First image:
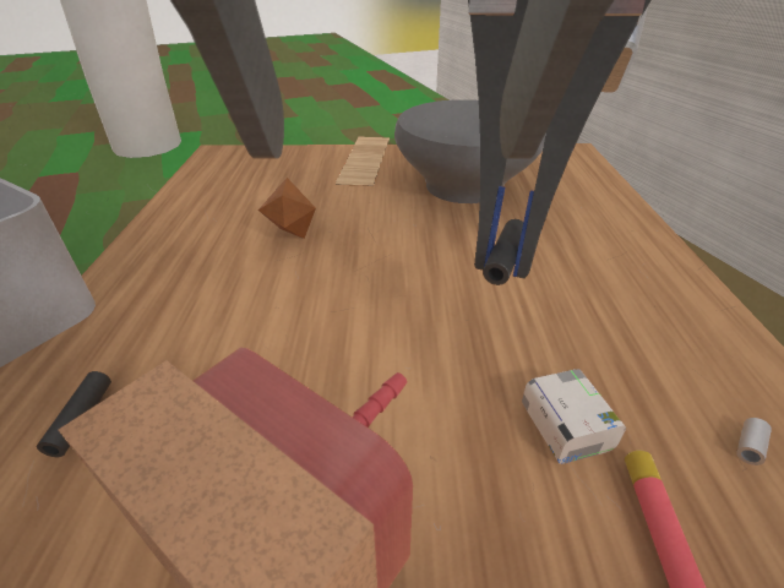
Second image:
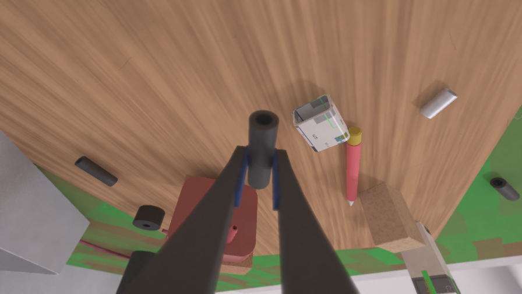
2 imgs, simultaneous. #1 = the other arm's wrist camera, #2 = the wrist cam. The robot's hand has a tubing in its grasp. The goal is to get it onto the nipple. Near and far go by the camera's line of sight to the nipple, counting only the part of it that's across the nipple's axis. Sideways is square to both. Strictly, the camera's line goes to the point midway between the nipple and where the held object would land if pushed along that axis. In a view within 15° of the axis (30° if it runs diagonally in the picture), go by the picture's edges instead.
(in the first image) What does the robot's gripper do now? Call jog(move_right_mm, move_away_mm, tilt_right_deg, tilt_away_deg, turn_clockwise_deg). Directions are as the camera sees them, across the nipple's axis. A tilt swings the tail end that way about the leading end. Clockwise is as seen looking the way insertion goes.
jog(1.8, 0.3, 12, -7, 0)
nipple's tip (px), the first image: [401, 378]
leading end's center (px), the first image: [495, 274]
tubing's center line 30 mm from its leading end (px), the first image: [512, 237]
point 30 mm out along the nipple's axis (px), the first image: [453, 324]
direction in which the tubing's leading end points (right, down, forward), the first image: [-0.40, 0.57, -0.72]
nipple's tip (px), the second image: [234, 227]
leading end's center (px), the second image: [258, 180]
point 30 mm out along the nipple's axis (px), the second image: [245, 208]
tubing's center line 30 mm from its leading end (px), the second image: [262, 134]
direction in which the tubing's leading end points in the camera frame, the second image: [-0.05, 0.68, 0.73]
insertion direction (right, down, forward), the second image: [-0.29, 0.65, 0.71]
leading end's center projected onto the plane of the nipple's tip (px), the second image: [232, 228]
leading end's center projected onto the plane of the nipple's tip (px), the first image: [397, 373]

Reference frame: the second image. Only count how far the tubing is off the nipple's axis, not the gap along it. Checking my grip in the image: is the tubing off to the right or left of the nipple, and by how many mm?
Left, 1 mm
